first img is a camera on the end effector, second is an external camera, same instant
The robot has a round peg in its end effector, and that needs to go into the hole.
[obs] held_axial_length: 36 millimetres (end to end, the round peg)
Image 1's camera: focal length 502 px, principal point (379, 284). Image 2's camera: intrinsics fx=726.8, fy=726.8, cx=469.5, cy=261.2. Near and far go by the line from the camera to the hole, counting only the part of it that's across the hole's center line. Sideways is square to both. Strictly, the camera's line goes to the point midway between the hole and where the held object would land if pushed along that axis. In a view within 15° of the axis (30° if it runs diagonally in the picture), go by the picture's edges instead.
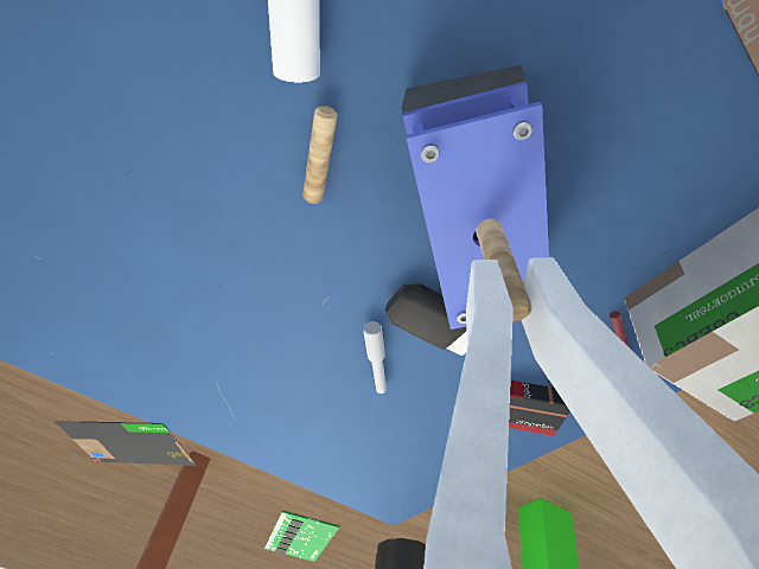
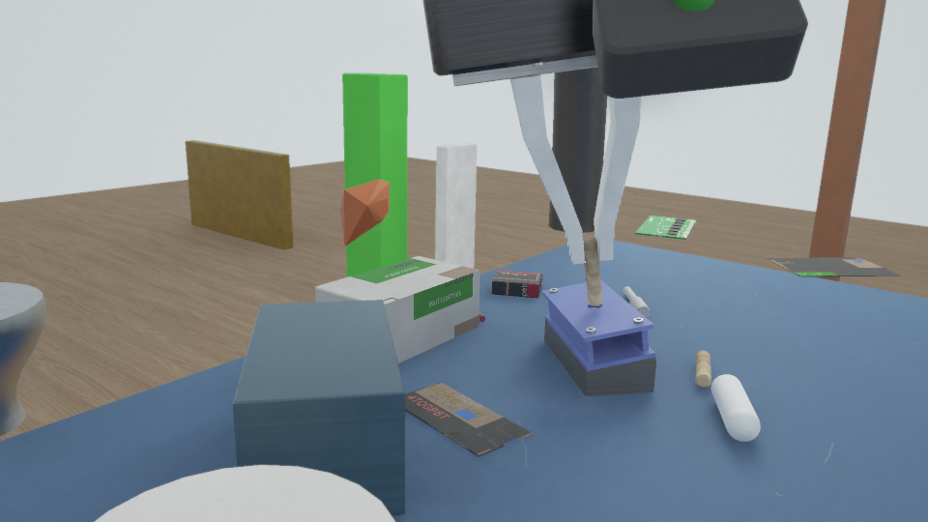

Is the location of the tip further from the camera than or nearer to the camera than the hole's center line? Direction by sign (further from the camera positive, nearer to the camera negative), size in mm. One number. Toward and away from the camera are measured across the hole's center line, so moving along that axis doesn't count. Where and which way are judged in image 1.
-4.8
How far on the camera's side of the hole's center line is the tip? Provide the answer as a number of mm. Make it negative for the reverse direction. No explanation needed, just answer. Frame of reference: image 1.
4.8
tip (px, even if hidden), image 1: (488, 227)
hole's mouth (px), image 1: (485, 236)
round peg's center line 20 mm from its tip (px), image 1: (502, 270)
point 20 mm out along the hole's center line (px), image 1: (498, 277)
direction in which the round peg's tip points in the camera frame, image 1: [-0.03, -0.67, 0.74]
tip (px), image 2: (595, 304)
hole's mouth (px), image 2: (594, 305)
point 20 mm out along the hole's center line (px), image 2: (591, 270)
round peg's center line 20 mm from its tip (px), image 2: (592, 268)
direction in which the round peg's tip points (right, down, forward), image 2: [0.14, 0.95, 0.26]
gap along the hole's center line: 2.5 mm
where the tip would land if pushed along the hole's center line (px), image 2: (596, 309)
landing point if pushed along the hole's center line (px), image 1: (486, 222)
